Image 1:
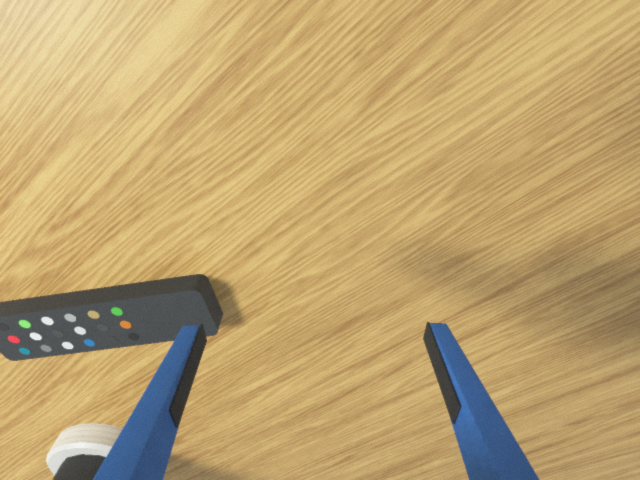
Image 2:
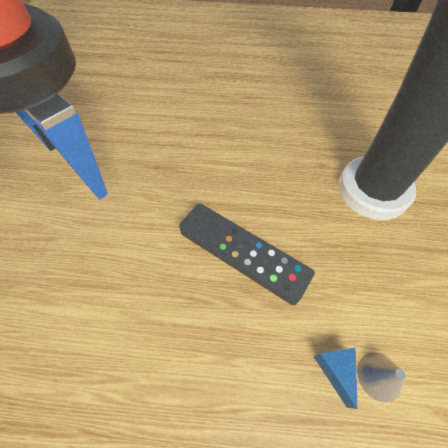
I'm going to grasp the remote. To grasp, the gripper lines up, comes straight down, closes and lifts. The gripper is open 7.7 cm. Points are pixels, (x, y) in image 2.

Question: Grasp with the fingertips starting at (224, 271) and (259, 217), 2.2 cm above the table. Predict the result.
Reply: The fingers miss it, and close on air.
